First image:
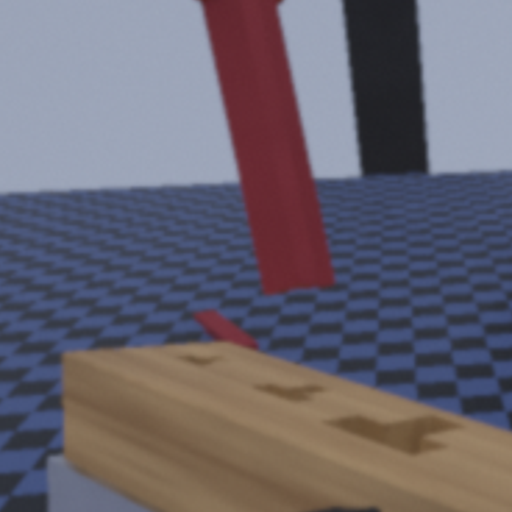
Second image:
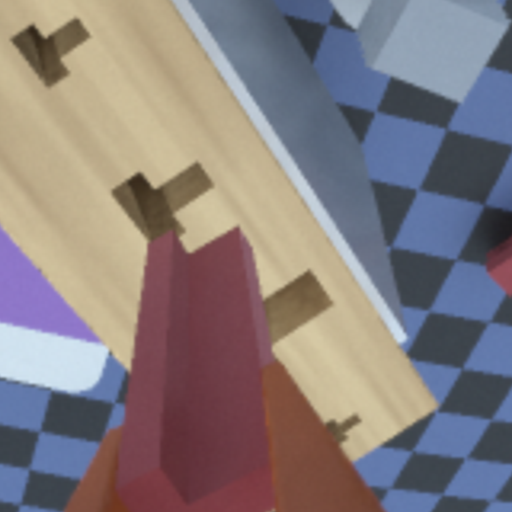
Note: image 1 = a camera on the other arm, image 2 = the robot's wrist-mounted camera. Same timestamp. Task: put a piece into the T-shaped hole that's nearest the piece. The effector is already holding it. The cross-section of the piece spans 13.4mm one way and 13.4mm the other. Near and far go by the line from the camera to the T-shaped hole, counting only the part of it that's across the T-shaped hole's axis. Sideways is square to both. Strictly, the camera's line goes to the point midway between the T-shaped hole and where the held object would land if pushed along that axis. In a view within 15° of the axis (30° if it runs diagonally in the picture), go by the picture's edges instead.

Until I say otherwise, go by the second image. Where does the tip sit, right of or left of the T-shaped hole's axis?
Right
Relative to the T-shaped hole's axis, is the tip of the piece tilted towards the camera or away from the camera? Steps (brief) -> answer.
Tip at [207, 258]
50 mm back along its center line: [214, 386]
If it were straight, that would be at [311, 473]
The difference has a component of 101.3 px towards the camera
At about 6.25 px/mm, that's 101.3 / 6.25 = 16.2 mm
Its back end leans asin(16.2 / 50) = 19° that way, so its tip points away from the camera
So: Away
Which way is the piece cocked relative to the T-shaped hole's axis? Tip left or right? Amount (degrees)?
Right, 6°
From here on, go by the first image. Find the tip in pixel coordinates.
[306, 287]
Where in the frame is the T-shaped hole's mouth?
[297, 390]
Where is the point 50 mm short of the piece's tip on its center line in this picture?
[258, 59]
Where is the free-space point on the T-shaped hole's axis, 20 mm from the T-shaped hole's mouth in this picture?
[303, 304]
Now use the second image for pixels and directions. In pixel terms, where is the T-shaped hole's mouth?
[169, 198]
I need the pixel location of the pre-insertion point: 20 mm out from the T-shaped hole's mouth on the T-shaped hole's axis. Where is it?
[196, 257]
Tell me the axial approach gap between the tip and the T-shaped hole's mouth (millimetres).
23.5 mm
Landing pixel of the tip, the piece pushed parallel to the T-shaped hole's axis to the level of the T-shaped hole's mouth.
[174, 188]
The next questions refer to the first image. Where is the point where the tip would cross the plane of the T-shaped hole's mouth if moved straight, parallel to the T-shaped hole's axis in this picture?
[300, 389]
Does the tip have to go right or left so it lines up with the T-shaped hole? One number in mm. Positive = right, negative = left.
-0.6
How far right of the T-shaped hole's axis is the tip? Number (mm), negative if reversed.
0.6
